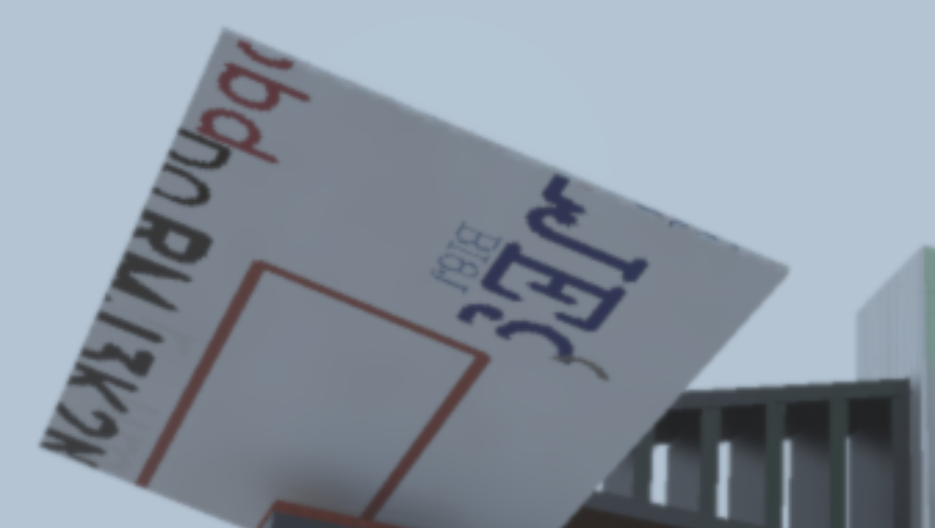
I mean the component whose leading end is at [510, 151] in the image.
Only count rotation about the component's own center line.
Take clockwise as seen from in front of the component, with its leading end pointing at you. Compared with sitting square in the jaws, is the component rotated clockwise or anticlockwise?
Clockwise
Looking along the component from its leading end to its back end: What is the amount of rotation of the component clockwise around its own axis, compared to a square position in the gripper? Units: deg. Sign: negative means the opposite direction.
10
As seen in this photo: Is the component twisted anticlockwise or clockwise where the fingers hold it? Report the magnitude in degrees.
Clockwise, 10 deg
